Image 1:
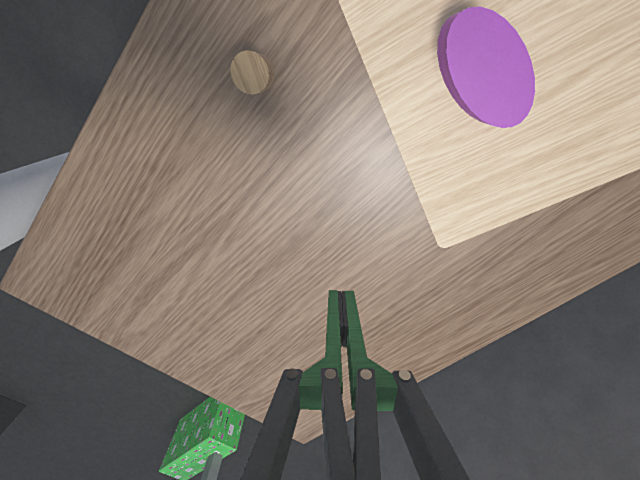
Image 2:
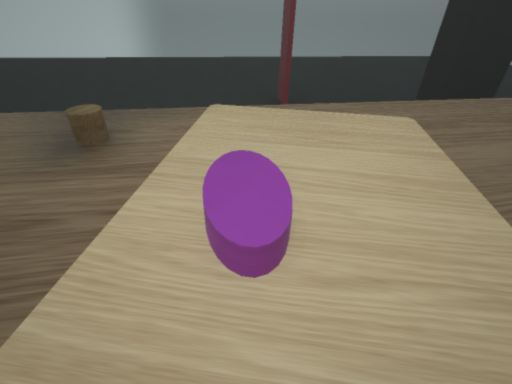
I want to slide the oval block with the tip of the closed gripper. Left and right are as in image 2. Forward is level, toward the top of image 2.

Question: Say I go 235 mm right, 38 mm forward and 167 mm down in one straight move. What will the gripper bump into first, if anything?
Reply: Nothing
